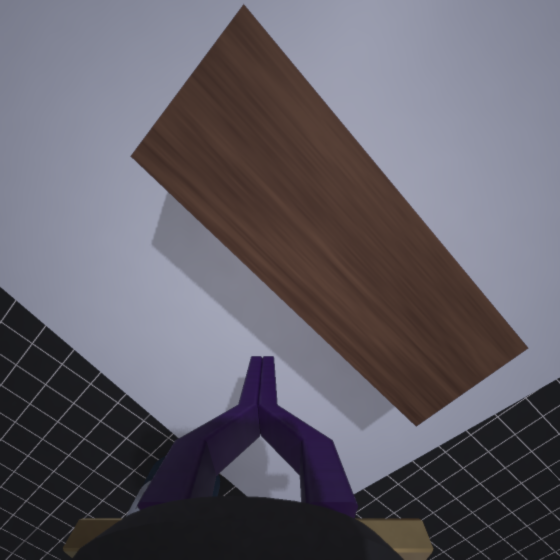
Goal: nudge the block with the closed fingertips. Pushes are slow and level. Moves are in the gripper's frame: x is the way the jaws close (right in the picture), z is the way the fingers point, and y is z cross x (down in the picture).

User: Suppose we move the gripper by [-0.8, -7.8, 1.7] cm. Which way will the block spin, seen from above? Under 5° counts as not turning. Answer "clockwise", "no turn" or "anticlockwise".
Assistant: clockwise
